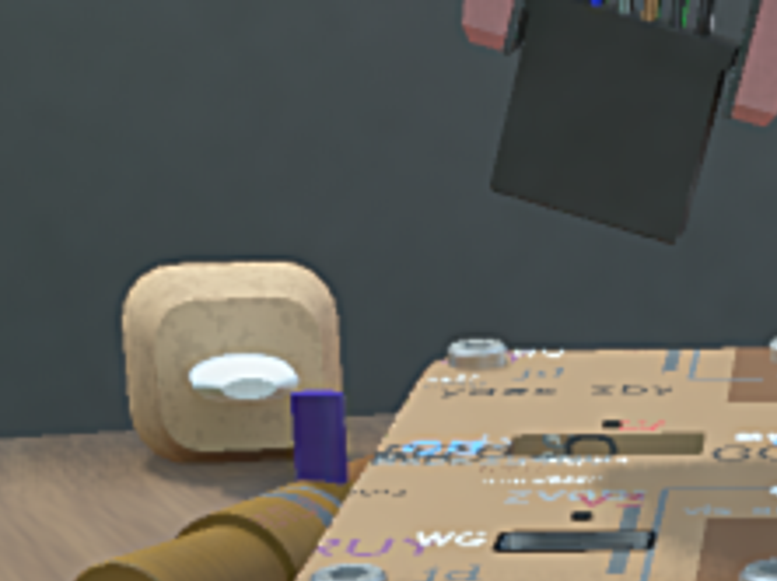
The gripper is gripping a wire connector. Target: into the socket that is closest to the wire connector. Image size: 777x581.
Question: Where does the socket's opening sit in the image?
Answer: (606, 444)
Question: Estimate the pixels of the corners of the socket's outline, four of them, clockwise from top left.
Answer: (513, 434), (706, 432), (701, 454), (503, 457)
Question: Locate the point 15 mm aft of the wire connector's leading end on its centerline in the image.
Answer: (627, 53)
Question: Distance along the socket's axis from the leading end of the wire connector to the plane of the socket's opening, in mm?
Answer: 20.9 mm
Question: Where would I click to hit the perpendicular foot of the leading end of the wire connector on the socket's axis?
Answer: (596, 222)
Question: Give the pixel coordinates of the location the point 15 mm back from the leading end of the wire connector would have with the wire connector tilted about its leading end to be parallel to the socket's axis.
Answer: (580, 47)
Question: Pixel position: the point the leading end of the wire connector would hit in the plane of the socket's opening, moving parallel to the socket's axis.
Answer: (597, 430)
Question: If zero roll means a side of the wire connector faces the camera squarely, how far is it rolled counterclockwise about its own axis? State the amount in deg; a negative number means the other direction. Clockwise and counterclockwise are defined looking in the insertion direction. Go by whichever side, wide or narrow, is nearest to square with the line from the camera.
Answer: -7
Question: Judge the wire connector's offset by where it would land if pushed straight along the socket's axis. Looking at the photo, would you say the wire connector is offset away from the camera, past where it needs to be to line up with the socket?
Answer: Yes
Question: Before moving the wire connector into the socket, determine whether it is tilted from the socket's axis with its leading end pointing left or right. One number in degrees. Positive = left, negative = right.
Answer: 17
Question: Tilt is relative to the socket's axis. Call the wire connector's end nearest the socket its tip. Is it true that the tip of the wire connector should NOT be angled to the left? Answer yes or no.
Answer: yes
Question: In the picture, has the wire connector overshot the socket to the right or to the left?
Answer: It has overshot to the left.
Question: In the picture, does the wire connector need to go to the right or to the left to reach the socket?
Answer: It needs to go to the right.
